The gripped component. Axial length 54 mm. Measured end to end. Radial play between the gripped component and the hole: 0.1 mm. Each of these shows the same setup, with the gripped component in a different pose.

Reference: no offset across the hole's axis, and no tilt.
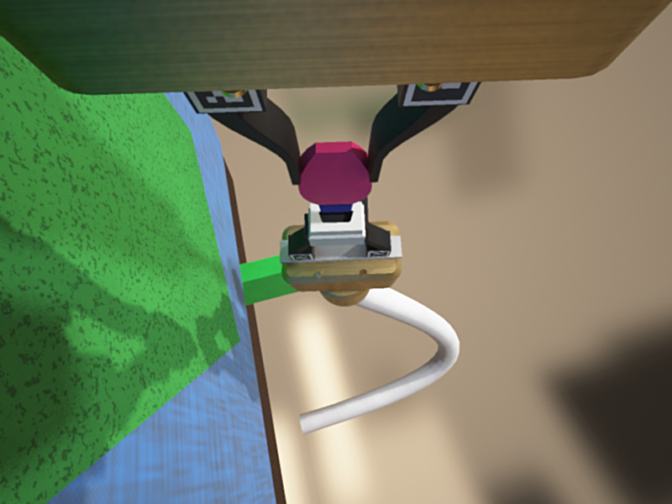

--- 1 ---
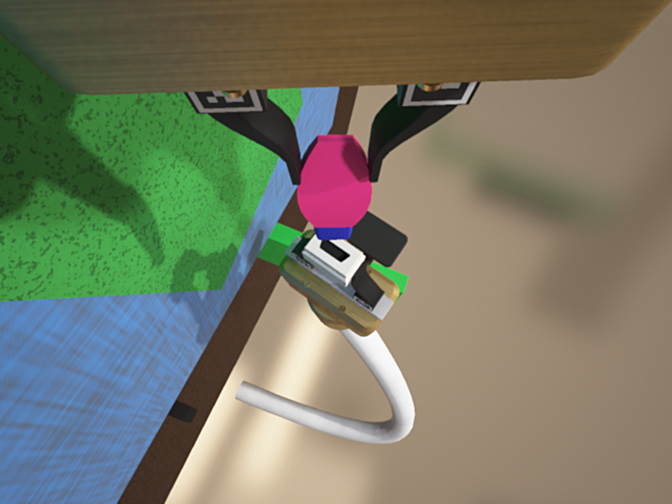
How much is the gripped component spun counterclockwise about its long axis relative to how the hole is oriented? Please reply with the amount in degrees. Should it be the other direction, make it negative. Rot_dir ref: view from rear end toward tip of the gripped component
37
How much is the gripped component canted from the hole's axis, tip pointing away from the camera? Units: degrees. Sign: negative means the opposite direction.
-20
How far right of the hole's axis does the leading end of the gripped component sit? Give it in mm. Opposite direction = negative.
0.0
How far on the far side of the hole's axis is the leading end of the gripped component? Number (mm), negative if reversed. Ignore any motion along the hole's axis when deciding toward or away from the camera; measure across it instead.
0.1

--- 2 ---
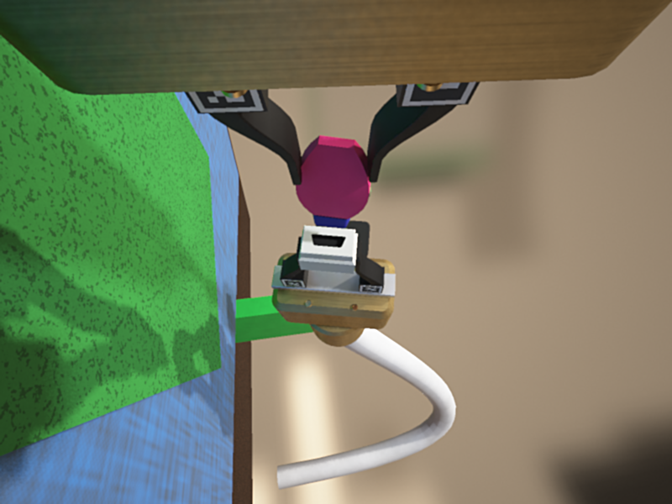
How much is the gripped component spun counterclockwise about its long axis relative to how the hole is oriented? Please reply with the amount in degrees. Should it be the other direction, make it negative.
-2
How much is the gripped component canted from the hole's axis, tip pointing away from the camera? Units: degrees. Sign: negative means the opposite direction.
-3
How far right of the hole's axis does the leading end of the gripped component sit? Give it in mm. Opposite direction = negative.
1.7
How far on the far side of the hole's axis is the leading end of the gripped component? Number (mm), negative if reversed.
1.4

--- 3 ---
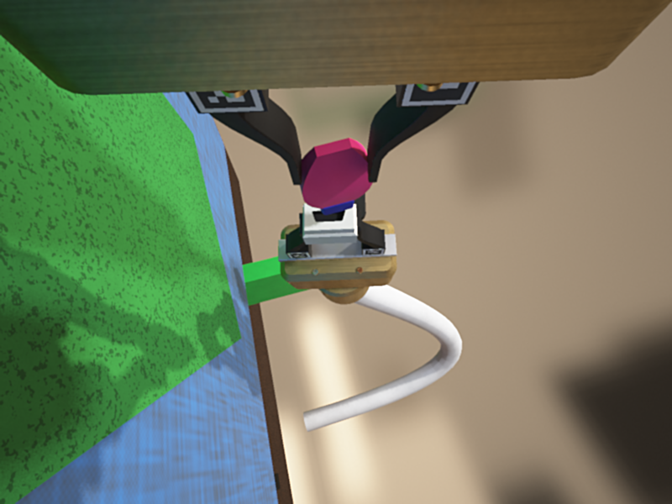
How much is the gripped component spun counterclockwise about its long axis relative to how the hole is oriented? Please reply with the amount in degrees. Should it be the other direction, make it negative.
13
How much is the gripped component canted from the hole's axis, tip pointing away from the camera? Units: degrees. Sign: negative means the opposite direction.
0
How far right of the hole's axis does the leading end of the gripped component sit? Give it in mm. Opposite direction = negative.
4.9
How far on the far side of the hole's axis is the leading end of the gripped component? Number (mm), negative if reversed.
-3.4

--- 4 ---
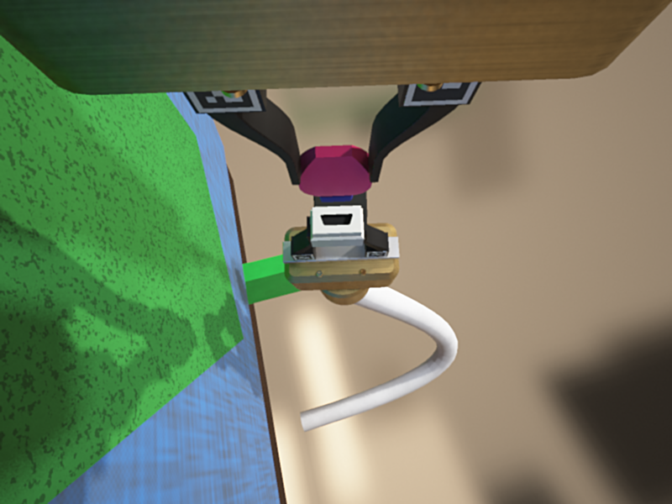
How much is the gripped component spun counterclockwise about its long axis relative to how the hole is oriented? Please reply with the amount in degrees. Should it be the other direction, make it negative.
0
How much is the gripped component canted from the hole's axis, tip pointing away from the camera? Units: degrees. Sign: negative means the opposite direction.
7
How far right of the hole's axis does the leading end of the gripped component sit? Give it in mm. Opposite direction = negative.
0.0
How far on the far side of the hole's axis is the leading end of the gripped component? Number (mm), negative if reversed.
2.9

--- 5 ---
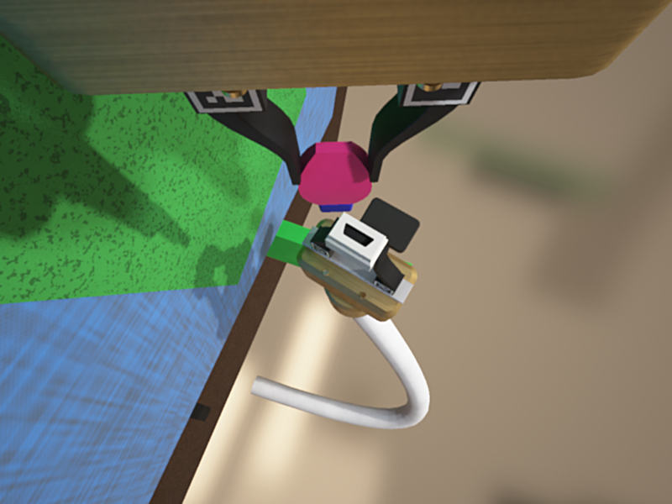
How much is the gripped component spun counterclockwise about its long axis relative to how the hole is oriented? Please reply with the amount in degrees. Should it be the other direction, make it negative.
34
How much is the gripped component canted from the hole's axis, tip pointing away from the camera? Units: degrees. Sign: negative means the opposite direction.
0
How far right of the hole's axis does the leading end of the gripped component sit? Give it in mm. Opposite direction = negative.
-12.0
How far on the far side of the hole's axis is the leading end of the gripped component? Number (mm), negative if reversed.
6.5

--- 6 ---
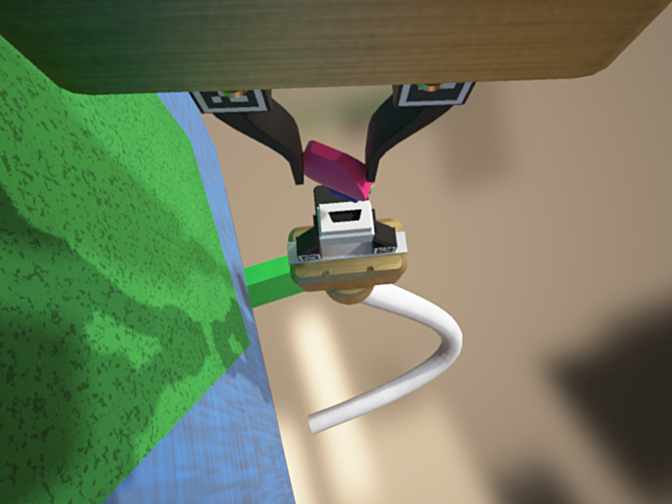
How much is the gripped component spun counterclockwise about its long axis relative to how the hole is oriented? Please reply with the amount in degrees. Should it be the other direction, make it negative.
-31
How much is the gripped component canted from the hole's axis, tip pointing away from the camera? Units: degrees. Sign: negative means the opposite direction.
10
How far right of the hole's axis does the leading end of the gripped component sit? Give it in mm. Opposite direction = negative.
-0.5
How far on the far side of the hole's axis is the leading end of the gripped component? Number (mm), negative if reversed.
4.5

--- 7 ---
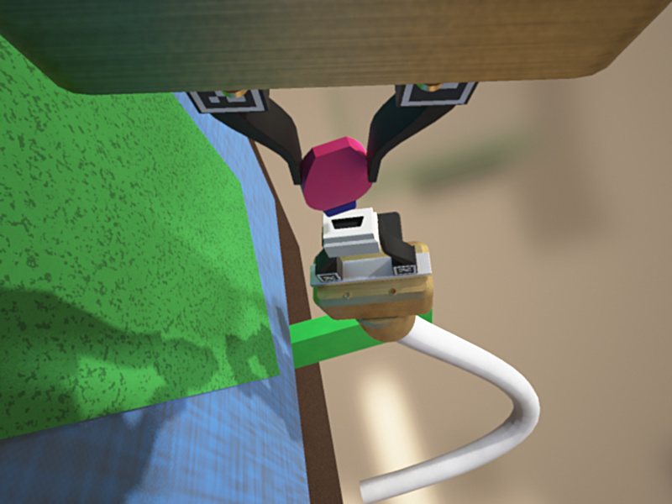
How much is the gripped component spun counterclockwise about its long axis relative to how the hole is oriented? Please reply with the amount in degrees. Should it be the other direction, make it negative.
16
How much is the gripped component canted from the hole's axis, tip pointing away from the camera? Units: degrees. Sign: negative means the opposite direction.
11
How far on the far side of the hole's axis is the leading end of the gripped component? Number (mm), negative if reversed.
-3.8
